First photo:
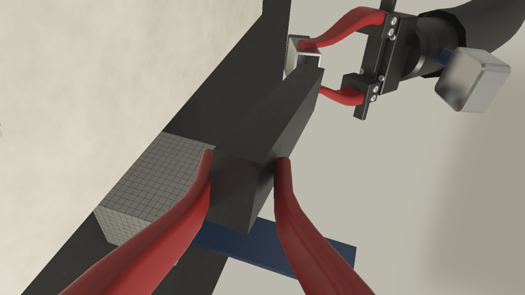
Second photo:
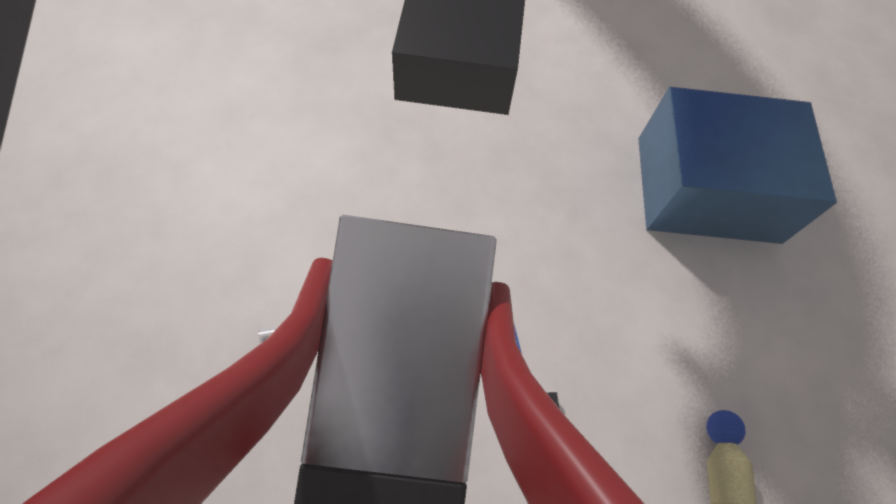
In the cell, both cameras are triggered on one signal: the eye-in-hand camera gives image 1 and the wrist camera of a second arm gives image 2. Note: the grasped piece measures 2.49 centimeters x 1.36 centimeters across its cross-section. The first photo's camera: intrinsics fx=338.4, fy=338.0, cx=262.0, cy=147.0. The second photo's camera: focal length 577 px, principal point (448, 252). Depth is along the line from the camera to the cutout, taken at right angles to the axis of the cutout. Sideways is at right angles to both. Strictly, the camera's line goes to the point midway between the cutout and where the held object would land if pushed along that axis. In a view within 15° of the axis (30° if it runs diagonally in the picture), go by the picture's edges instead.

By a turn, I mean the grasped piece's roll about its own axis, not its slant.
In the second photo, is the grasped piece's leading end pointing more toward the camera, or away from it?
Toward
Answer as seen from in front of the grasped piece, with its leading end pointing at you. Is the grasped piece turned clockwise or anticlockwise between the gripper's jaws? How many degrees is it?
3 degrees anticlockwise
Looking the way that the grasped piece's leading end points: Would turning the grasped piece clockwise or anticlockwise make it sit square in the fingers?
Anticlockwise
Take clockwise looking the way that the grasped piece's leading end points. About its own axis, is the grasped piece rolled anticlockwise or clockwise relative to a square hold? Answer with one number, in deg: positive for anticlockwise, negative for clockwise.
-3
